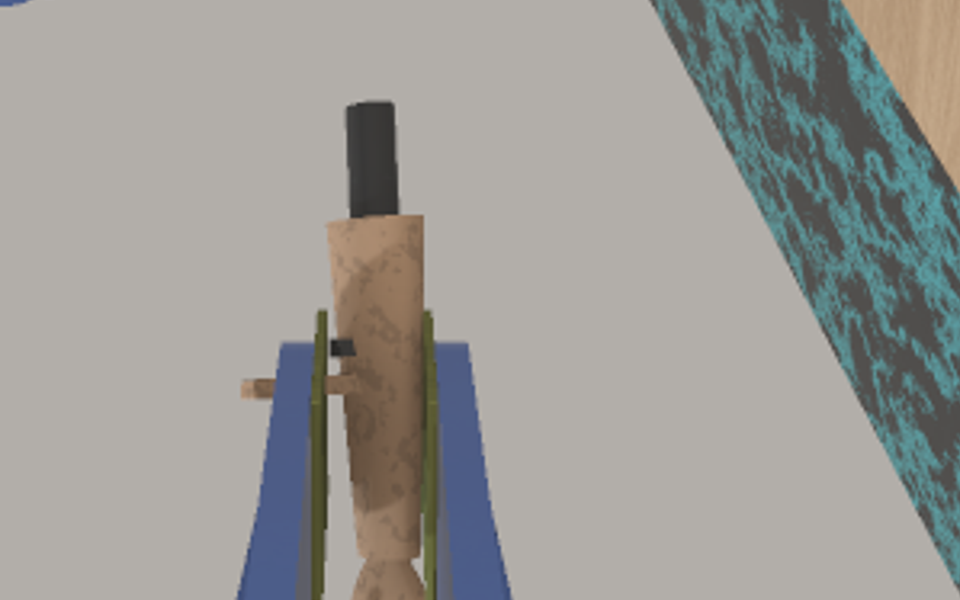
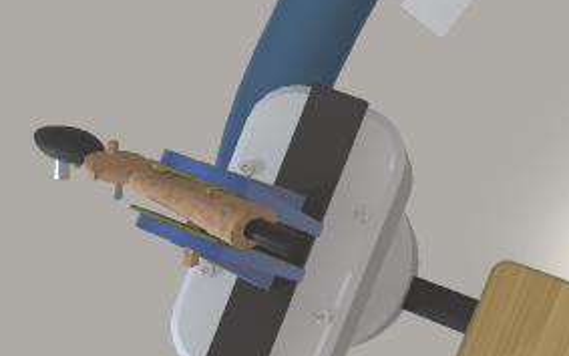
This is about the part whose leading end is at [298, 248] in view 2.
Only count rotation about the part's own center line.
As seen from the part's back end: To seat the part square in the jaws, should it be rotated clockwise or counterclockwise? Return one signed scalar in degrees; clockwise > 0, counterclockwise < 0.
-28

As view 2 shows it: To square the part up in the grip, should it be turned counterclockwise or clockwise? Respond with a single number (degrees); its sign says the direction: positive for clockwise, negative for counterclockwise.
28

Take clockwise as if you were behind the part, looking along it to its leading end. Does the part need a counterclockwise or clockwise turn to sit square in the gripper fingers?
counterclockwise

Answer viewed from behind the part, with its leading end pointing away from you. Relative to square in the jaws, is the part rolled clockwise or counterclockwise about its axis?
clockwise
